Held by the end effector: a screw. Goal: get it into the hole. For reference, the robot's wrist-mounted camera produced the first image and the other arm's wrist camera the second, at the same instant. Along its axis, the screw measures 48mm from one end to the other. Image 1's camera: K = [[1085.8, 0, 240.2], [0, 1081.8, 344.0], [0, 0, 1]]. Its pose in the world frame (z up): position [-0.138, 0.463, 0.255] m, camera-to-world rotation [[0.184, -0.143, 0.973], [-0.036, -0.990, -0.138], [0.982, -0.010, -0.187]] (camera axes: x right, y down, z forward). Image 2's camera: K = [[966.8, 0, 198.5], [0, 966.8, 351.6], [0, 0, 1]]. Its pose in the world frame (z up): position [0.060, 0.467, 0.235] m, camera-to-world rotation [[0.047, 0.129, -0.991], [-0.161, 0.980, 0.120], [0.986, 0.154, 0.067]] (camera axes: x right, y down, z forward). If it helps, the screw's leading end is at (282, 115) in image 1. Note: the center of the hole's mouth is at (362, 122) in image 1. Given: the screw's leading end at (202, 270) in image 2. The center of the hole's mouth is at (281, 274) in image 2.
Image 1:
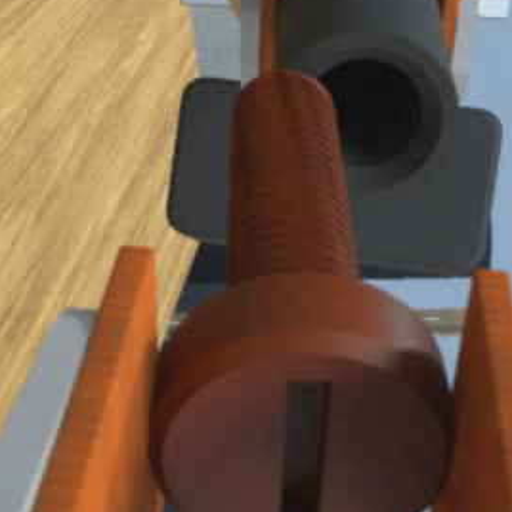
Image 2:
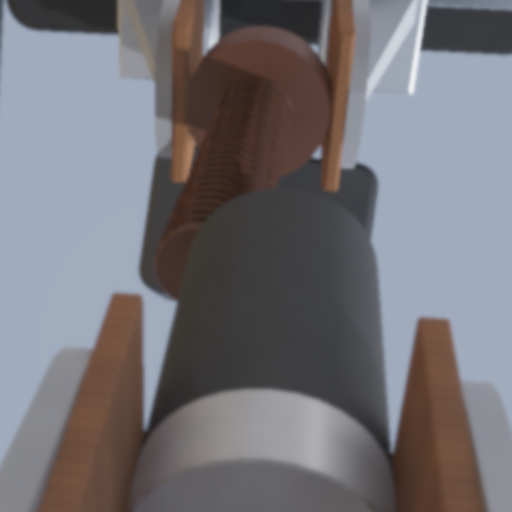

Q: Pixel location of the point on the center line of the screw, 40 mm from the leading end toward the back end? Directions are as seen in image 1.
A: (298, 384)
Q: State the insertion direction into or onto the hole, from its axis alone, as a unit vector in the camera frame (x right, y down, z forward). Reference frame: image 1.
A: [0.07, -0.61, 0.79]
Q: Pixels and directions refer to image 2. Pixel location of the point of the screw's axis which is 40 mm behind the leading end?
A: (255, 115)
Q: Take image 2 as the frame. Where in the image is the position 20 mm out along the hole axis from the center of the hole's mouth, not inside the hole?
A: (289, 183)
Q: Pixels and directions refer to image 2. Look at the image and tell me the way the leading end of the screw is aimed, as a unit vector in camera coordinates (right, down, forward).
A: [-0.18, 0.57, -0.80]
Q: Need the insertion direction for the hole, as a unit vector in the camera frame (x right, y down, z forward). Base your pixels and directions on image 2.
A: [-0.11, 0.58, -0.81]
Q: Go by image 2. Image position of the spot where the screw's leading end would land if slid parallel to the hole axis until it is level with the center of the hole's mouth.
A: (201, 273)
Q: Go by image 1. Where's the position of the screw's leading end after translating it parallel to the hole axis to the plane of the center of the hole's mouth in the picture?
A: (282, 113)
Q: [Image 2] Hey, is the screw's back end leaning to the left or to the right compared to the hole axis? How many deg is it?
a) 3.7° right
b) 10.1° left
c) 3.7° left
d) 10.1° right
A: a
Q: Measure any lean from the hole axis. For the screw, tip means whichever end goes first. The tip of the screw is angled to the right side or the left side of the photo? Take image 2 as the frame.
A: It is angled to the left side.
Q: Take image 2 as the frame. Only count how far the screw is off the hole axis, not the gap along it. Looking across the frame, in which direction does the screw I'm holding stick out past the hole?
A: To the left.
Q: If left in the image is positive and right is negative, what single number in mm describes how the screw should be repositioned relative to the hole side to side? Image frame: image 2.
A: -7.6 mm
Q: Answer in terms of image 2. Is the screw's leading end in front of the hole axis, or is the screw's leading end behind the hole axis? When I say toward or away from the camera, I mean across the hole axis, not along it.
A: behind
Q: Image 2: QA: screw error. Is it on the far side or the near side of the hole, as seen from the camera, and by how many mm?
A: Far side, 1.1 mm
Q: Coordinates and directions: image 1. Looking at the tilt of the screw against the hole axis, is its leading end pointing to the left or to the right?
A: left
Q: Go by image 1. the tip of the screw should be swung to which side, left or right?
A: right
